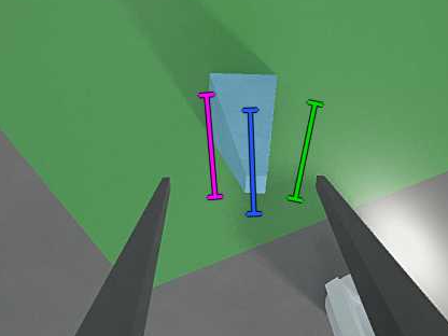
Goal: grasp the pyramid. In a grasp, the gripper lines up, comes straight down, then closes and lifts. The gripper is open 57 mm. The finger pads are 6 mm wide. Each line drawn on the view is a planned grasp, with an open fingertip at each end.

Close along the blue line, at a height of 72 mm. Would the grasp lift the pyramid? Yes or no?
Yes
